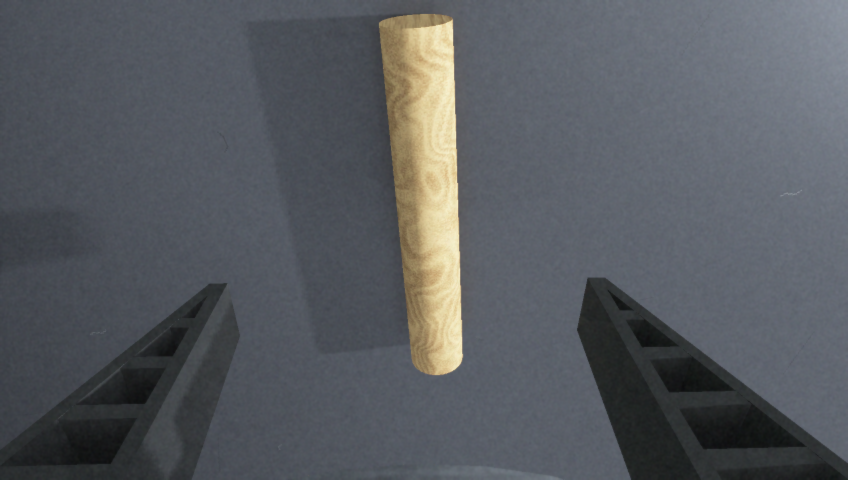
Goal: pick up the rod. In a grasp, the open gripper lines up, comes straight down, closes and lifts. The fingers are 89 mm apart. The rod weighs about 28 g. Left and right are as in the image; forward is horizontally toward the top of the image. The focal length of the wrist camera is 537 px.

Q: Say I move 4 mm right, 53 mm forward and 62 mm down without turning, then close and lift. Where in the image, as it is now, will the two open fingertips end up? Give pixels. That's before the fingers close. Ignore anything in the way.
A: [270, 37] and [565, 36]

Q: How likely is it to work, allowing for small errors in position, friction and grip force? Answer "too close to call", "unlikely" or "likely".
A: likely

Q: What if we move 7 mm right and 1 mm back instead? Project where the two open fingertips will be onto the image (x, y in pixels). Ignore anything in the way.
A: [261, 311] and [607, 306]

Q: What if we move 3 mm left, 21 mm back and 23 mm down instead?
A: [257, 317] and [542, 313]

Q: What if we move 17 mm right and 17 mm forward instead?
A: [294, 252] and [664, 247]

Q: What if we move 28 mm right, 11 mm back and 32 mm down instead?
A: [356, 271] and [633, 267]

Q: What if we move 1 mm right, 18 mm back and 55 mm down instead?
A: [287, 251] and [535, 247]

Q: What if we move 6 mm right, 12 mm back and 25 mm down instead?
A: [282, 286] and [571, 282]
